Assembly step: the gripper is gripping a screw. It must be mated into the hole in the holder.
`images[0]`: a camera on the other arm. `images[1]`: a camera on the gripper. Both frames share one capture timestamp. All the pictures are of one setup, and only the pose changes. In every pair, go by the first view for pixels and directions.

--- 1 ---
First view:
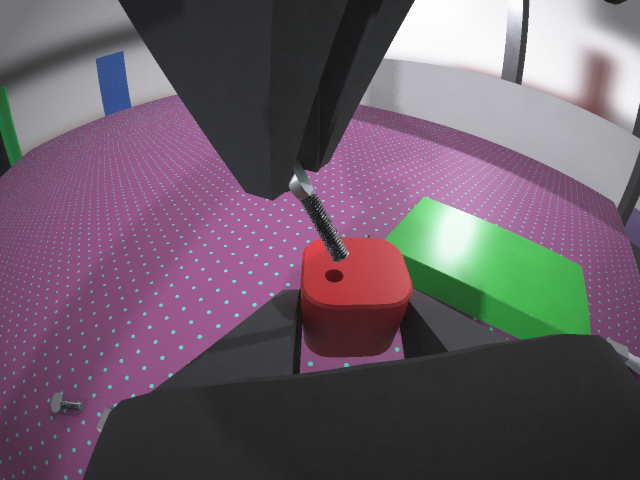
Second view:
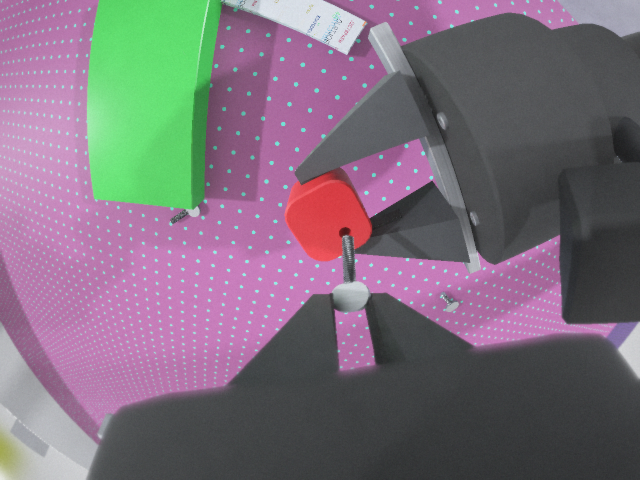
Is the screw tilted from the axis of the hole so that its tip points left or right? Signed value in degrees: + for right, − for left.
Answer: 31

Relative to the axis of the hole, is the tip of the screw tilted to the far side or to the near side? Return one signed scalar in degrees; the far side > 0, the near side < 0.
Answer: -16
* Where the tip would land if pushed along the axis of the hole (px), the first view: x=339, y=278
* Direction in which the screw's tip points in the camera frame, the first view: [0.48, 0.83, 0.28]
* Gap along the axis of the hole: 7 mm

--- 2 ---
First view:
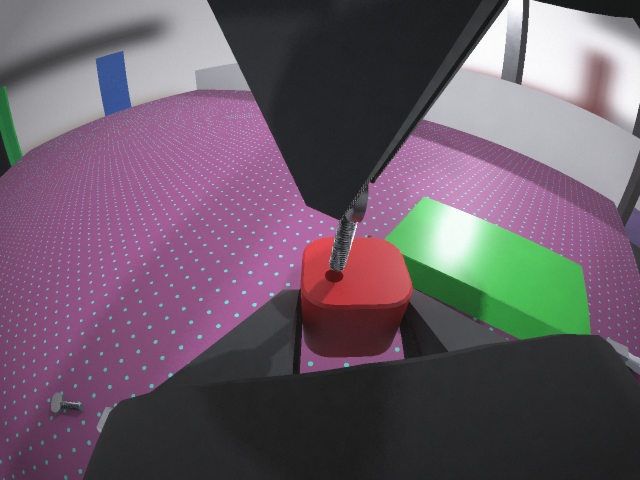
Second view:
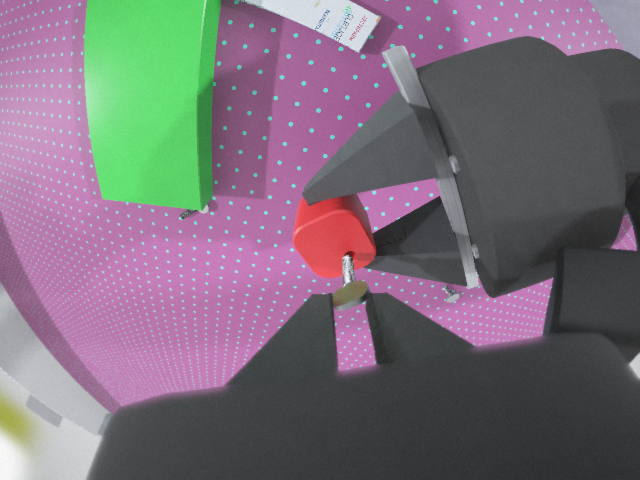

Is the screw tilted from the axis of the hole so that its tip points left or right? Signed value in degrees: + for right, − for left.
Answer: -7

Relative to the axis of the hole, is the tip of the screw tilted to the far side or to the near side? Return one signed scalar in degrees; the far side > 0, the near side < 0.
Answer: 2
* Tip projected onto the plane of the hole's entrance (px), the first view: x=336, y=273
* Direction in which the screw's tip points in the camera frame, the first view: [-0.14, 0.76, 0.64]
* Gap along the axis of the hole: 2 mm

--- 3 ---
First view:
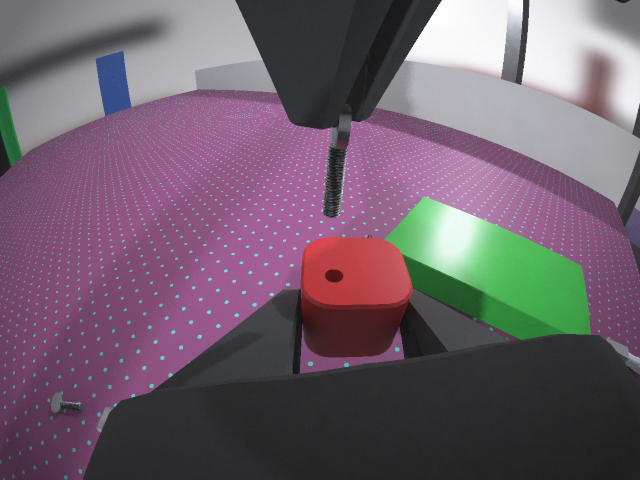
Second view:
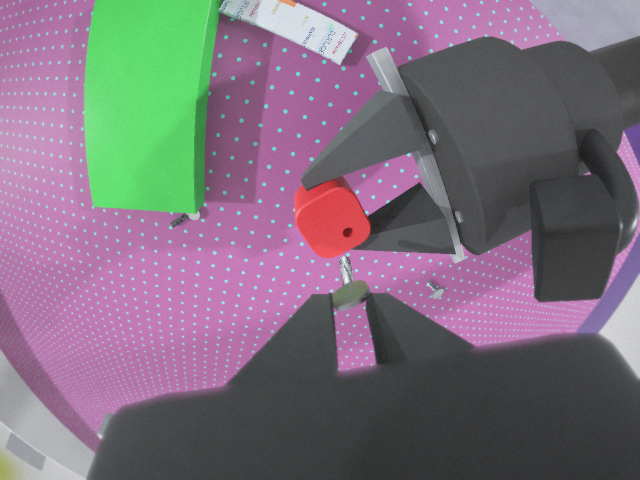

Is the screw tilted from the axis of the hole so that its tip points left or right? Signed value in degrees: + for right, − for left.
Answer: -3

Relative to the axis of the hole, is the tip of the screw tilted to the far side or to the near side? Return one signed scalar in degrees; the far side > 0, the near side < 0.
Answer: -4
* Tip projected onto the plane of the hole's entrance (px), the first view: x=328, y=261
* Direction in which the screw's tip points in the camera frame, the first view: [-0.08, 0.83, 0.56]
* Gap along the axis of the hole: 14 mm

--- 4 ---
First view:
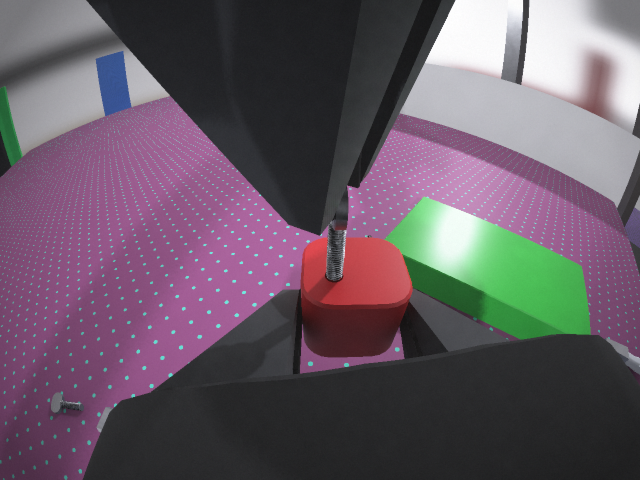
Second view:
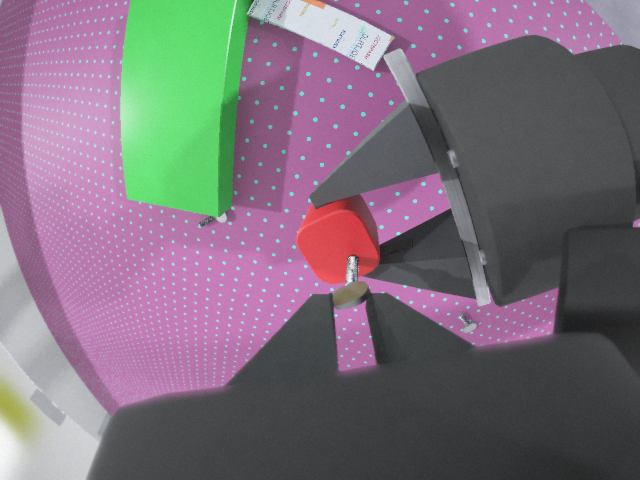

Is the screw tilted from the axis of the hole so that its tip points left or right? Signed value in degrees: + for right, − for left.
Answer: 0

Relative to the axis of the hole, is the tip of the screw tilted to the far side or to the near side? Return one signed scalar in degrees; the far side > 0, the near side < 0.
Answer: 0
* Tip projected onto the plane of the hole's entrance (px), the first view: x=334, y=275
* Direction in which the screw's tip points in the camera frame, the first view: [-0.01, 0.79, 0.61]
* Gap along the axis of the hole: 0 mm

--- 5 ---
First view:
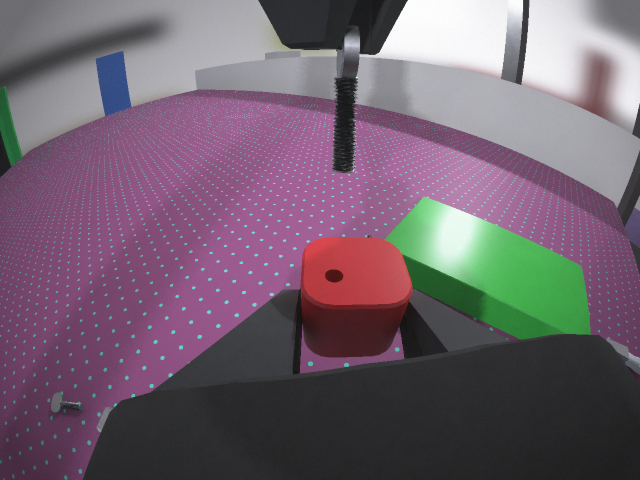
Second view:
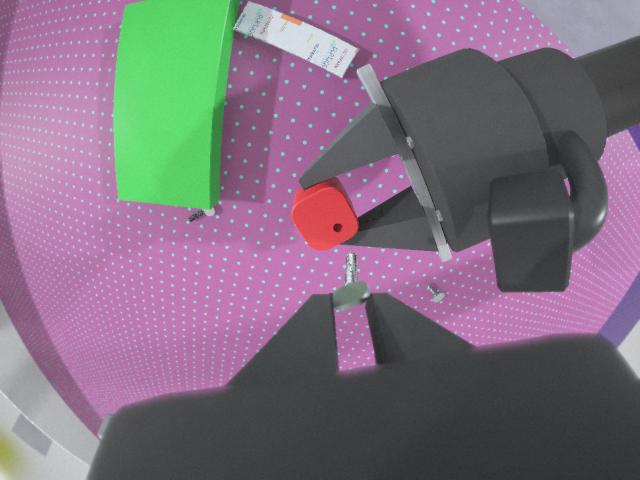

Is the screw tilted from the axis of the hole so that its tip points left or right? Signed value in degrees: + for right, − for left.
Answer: 1

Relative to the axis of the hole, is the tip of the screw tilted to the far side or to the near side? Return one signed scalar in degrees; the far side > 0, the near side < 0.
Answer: -9
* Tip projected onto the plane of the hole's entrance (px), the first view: x=335, y=285
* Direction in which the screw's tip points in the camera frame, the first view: [-0.01, 0.88, 0.48]
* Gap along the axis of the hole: 28 mm

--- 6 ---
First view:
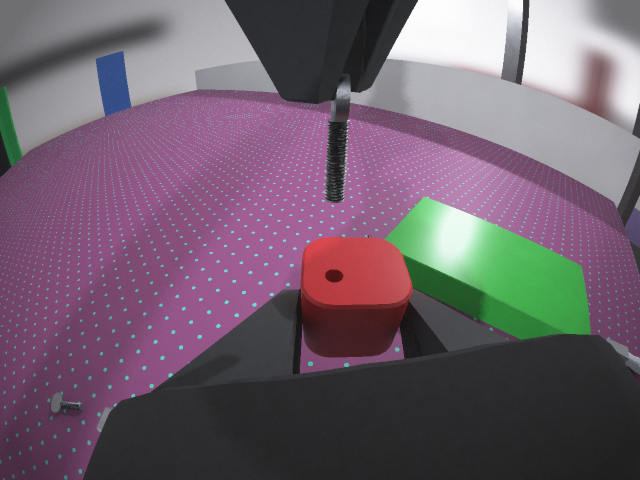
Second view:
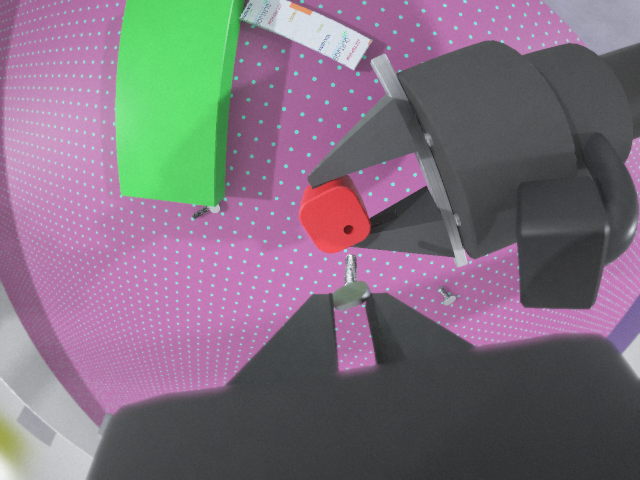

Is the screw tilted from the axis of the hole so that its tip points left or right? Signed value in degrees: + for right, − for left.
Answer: 0

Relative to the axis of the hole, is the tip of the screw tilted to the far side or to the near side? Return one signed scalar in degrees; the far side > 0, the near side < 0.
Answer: -5
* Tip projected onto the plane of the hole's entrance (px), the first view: x=330, y=272
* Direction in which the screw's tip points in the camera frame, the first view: [-0.02, 0.84, 0.54]
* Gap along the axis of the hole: 20 mm
